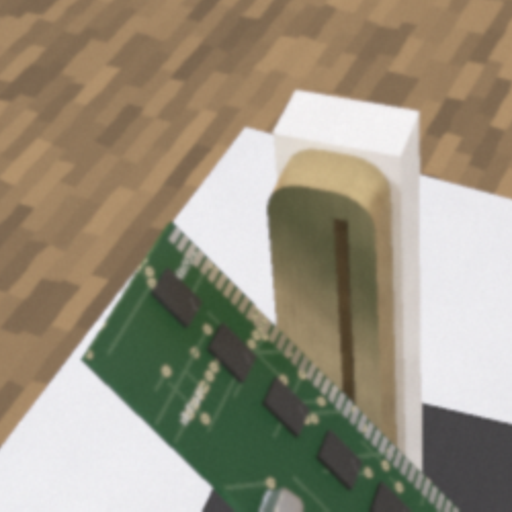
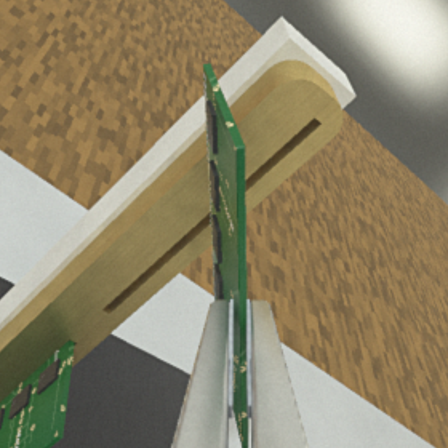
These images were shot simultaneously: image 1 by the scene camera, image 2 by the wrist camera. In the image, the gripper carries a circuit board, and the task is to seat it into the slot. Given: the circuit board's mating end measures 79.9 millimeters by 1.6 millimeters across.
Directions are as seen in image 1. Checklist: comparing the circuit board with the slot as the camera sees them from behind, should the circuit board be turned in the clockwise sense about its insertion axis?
Yes
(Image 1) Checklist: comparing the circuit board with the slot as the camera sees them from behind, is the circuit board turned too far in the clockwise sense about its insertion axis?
No
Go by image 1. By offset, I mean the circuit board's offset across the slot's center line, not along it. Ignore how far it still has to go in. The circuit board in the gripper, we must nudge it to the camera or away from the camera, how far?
Away from the camera, 5.8 mm.
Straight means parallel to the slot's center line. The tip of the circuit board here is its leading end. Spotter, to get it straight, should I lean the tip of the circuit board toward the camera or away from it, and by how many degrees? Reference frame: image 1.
Toward the camera, 7°
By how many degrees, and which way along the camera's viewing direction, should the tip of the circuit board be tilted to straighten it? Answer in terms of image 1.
7° toward the camera
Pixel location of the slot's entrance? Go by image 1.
(348, 375)
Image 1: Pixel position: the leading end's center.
(318, 372)
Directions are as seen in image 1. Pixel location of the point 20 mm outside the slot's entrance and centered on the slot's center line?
(313, 462)
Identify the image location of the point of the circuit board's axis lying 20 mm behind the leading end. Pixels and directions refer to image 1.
(283, 453)
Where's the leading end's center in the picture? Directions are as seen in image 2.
(213, 217)
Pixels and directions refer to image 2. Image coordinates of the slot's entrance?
(202, 224)
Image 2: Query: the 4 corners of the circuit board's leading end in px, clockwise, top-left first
(203, 71), (210, 70), (221, 330), (215, 331)
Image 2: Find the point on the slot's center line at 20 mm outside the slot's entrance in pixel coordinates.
(208, 281)
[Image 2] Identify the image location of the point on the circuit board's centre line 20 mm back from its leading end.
(228, 271)
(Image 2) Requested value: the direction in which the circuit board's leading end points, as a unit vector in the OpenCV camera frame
[-0.20, -0.51, 0.84]
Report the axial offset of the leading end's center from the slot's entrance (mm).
6.3 mm
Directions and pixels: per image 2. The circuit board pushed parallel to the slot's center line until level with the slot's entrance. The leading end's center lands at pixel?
(211, 201)
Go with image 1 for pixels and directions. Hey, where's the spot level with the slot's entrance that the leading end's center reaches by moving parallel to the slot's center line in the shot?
(329, 346)
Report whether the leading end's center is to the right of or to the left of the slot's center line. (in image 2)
right
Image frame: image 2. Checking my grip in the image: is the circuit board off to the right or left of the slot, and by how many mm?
Right, 2.8 mm
